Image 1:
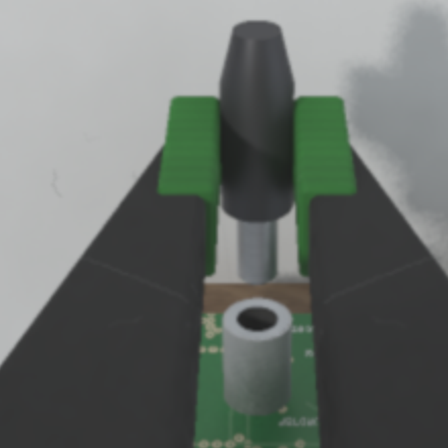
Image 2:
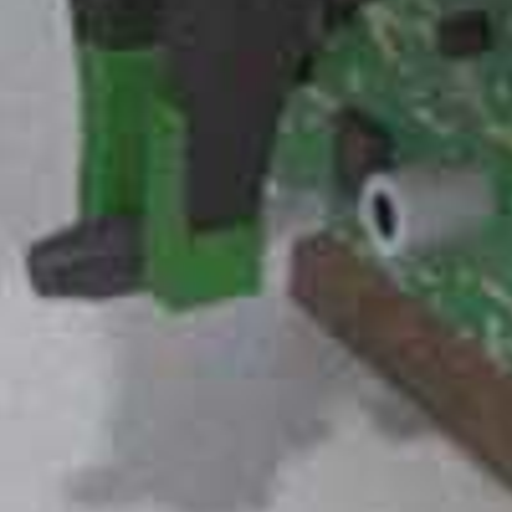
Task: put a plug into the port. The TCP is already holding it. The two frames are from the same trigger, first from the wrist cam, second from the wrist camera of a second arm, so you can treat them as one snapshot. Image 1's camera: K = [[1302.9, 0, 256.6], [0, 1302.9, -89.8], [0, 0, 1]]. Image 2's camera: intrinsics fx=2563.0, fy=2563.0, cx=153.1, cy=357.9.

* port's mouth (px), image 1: (257, 319)
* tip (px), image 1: (257, 276)
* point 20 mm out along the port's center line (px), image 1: (257, 189)
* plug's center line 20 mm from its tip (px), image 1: (257, 140)
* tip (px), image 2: (320, 206)
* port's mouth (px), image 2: (383, 215)
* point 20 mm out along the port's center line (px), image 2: (231, 251)
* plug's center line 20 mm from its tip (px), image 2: (163, 242)
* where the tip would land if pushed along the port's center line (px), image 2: (386, 191)
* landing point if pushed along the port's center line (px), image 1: (257, 333)
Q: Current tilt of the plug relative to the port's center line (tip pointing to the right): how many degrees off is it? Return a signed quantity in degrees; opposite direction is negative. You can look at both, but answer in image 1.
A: 0
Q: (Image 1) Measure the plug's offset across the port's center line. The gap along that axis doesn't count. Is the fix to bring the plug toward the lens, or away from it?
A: Away from the lens, 3.1 mm.
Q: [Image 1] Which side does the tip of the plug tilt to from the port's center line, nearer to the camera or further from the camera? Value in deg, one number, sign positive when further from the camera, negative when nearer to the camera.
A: 0
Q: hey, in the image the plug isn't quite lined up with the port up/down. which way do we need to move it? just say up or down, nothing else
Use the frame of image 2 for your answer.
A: down
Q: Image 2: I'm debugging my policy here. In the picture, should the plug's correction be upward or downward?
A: Downward
